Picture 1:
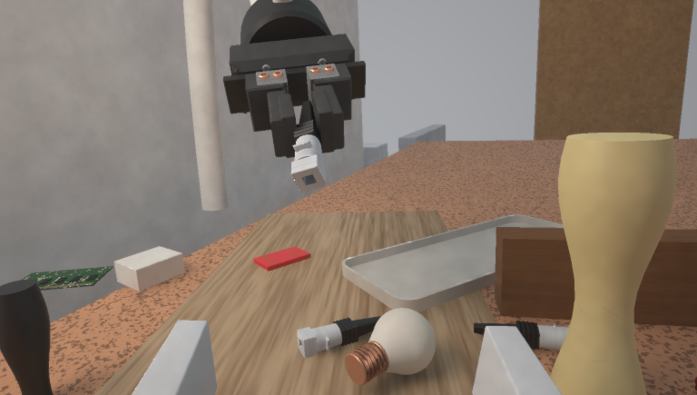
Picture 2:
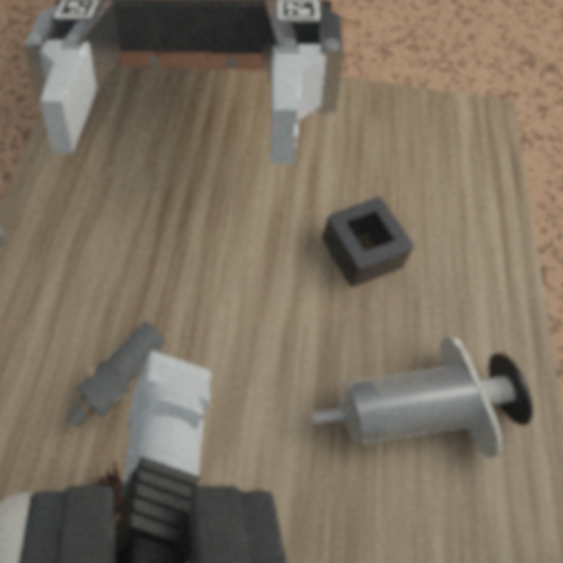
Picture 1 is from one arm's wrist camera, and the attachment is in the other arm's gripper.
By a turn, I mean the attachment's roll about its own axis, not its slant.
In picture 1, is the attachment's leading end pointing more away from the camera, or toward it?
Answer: Toward
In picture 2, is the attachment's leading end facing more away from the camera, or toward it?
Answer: Away
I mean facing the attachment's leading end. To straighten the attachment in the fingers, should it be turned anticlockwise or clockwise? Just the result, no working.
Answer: Clockwise
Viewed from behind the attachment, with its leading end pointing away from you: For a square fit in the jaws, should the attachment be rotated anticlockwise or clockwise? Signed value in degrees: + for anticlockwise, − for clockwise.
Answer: 17.4
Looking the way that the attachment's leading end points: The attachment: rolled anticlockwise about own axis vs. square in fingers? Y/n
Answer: No
